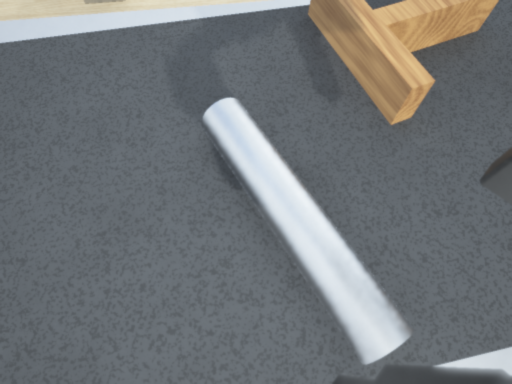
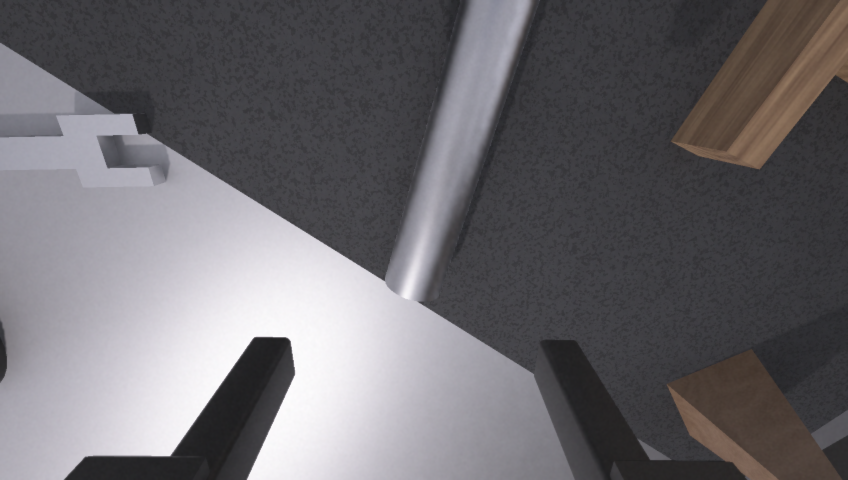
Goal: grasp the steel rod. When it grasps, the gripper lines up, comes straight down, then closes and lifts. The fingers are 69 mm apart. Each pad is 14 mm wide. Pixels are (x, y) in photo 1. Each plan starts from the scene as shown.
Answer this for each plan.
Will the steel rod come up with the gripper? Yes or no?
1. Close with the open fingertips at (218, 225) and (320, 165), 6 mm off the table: Yes
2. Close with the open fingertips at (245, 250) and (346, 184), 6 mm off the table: Yes
